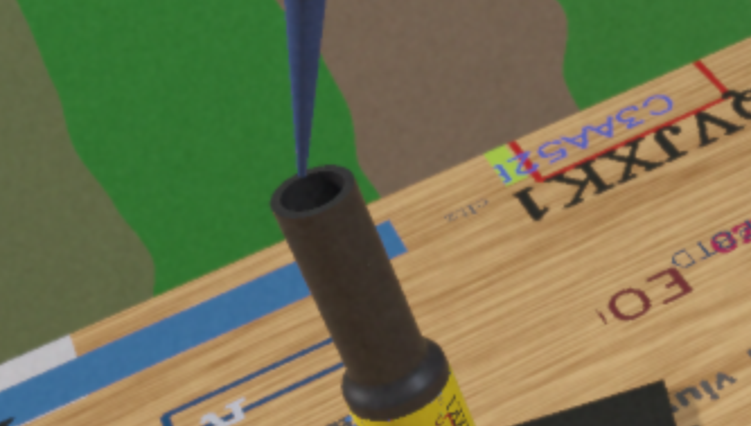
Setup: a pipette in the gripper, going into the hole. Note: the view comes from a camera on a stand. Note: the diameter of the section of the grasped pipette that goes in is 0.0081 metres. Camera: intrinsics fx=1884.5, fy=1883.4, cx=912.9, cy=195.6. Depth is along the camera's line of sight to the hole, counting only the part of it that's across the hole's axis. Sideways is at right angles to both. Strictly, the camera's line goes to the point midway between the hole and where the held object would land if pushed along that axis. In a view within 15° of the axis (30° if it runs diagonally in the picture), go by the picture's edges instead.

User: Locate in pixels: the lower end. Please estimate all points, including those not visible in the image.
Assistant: x=302, y=174
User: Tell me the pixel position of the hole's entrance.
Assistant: x=312, y=191
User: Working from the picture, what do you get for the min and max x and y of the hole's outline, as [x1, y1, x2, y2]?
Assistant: [280, 171, 344, 211]
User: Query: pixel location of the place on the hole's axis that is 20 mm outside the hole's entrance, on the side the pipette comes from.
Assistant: x=276, y=111
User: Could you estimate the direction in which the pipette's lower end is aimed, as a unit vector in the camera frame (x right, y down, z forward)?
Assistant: [-0.20, 0.81, 0.56]
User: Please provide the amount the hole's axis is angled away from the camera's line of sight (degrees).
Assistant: 58
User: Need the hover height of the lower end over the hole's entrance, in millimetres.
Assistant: 12.3
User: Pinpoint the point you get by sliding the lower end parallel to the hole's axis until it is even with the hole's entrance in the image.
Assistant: x=323, y=223
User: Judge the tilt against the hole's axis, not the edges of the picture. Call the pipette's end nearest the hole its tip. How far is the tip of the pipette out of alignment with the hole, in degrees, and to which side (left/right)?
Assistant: 19 degrees, left
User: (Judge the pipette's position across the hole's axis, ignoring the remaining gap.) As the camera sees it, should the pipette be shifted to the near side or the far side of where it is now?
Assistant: the far side
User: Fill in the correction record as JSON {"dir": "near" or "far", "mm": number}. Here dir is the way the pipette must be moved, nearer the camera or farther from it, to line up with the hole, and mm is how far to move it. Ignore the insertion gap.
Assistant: {"dir": "far", "mm": 12.9}
